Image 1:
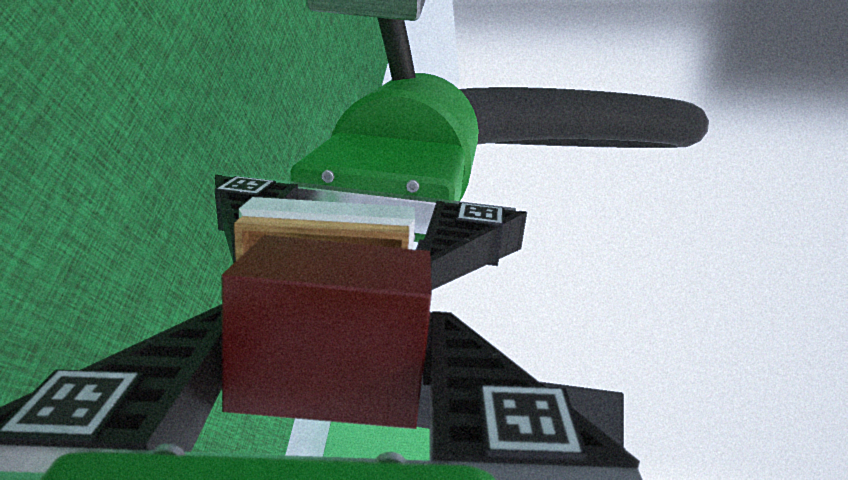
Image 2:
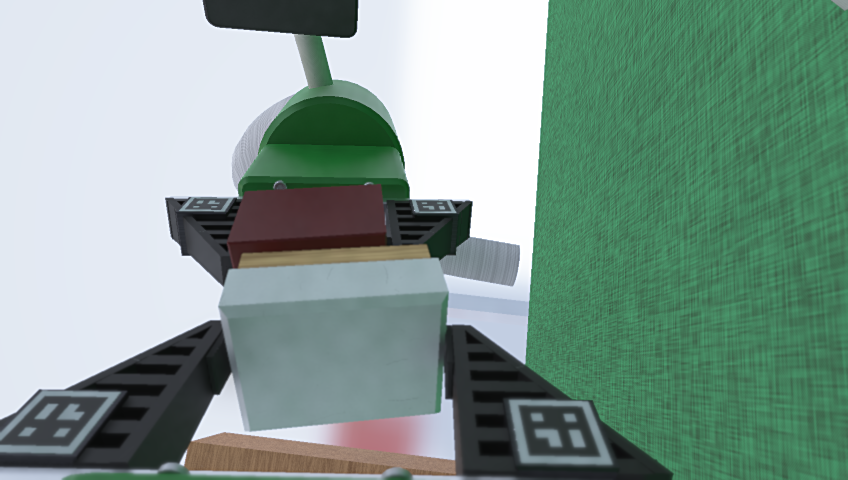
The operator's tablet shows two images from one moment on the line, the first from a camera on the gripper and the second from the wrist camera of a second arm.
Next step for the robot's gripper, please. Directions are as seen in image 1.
Move the gripped part 0.0065 m left and 0.0033 m away from the camera. Then guide it straight in.

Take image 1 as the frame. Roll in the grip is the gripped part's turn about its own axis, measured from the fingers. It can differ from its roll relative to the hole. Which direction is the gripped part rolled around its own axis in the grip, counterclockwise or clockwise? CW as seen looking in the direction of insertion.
Clockwise
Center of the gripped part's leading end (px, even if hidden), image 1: (343, 299)
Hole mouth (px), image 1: (321, 290)
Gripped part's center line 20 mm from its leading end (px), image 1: (331, 333)
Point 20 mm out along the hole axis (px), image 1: (309, 322)
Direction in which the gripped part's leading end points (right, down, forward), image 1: [0.00, -0.28, 0.96]
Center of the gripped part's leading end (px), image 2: (314, 285)
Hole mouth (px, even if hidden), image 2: (340, 305)
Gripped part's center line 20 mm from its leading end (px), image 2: (317, 247)
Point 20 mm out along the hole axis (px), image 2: (339, 265)
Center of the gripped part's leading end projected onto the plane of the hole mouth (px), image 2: (313, 303)
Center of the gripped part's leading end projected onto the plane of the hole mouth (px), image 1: (347, 287)
